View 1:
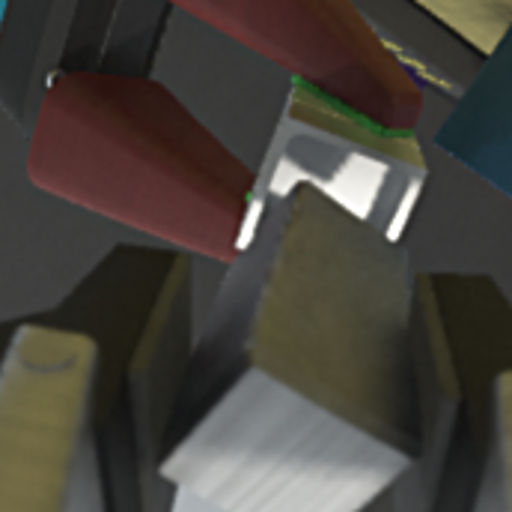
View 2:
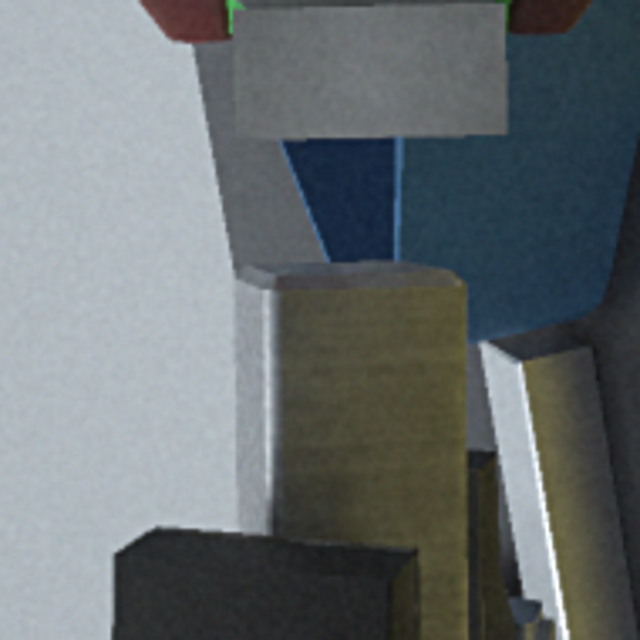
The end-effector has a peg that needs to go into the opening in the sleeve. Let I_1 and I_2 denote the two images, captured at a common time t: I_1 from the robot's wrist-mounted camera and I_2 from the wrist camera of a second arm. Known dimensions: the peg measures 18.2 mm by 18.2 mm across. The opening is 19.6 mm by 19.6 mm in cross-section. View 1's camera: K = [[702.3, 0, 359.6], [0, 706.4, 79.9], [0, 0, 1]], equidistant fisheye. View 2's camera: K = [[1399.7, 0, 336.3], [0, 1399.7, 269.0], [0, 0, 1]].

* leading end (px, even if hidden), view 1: (317, 259)
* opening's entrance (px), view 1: (329, 210)
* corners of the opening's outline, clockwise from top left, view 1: (292, 129), (414, 175), (364, 283), (248, 241)
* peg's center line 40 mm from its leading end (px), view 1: (282, 457)
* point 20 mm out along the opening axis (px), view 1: (329, 272)
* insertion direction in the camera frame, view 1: [-0.04, -0.22, 0.98]
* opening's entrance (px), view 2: (370, 133)
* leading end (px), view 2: (344, 267)
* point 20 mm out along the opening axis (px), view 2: (375, 349)
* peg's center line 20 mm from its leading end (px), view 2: (346, 482)
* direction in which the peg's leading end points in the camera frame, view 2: [-0.01, -1.00, -0.07]
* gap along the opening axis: 12.2 mm
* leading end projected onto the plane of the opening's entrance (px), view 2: (342, 134)
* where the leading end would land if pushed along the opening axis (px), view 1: (318, 223)
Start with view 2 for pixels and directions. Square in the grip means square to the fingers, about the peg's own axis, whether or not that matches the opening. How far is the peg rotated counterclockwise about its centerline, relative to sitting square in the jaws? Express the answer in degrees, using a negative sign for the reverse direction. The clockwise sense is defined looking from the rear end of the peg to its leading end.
-31
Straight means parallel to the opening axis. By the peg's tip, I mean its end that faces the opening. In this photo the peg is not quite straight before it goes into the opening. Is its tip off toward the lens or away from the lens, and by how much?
Away from the lens, 3°
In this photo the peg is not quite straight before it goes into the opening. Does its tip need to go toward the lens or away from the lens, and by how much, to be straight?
Toward the lens, 3°
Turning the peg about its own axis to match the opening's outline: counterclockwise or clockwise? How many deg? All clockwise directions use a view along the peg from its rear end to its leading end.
counterclockwise, 15°
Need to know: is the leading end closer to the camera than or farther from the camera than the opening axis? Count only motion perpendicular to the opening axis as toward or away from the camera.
closer
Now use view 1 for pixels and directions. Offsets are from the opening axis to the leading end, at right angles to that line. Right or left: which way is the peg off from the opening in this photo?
It's off to the left.
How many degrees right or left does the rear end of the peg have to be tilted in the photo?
3° right.
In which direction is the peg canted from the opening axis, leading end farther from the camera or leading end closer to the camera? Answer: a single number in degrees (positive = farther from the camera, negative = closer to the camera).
1
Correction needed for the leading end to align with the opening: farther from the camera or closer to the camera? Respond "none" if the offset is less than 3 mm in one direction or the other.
none
